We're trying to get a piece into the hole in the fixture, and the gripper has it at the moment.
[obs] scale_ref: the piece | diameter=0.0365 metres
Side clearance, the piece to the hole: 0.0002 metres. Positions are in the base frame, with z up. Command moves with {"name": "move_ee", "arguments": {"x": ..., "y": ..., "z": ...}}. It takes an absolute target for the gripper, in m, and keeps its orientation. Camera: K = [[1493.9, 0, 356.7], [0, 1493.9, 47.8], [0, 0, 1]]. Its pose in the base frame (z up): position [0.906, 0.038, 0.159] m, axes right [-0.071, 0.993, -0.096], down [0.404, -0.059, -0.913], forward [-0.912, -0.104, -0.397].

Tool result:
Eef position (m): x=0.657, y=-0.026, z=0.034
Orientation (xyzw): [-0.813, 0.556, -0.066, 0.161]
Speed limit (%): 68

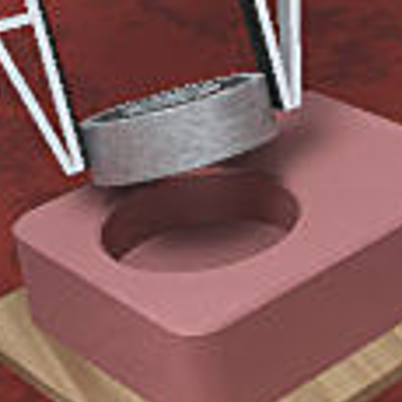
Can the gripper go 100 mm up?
{"name": "move_ee", "arguments": {"x": 0.657, "y": -0.026, "z": 0.134}}
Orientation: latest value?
[-0.813, 0.556, -0.066, 0.161]
